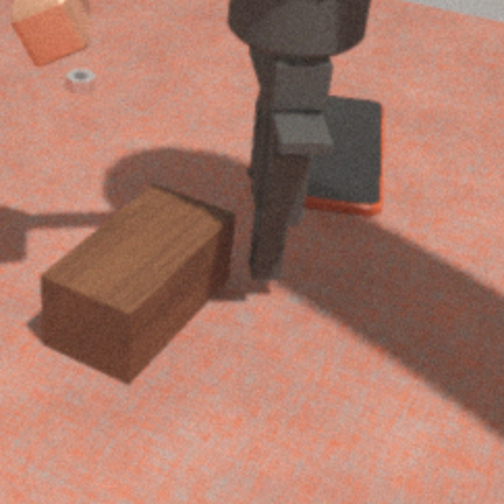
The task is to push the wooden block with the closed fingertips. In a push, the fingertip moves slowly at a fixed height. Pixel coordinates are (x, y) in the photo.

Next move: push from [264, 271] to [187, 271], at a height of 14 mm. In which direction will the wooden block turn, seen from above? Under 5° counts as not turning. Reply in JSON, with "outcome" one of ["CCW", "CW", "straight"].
{"outcome": "CCW"}
